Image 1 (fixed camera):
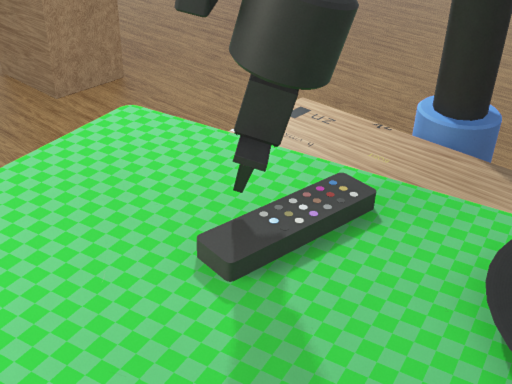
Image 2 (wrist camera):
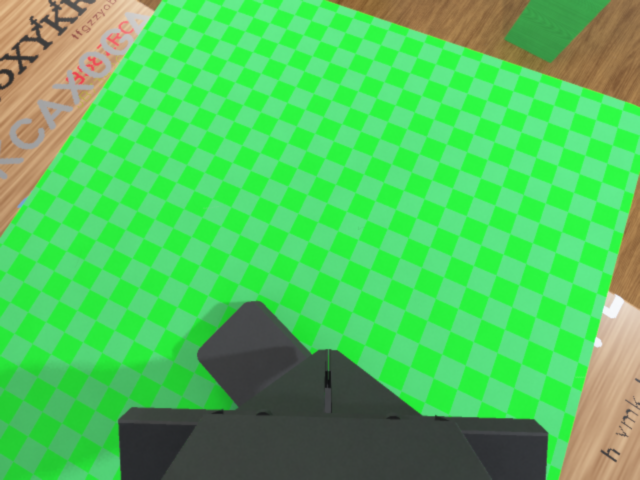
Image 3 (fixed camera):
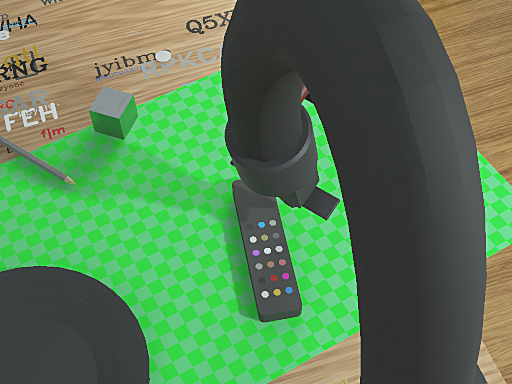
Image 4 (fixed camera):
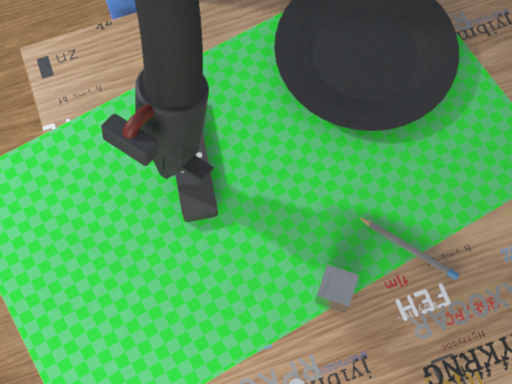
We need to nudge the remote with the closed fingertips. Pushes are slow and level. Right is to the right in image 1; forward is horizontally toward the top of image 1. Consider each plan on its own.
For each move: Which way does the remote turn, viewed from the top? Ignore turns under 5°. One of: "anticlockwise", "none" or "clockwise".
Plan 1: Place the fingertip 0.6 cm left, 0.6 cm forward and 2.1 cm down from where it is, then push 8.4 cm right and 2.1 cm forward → clockwise
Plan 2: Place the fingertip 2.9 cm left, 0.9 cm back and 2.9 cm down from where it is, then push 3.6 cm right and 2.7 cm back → anticlockwise
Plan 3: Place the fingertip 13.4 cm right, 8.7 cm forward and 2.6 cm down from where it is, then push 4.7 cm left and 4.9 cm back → none
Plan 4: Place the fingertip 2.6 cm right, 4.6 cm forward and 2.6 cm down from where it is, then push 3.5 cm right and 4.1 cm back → clockwise
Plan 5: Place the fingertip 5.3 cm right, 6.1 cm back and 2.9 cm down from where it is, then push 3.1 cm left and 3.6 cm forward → clockwise
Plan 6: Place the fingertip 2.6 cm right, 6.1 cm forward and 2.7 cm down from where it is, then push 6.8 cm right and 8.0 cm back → clockwise
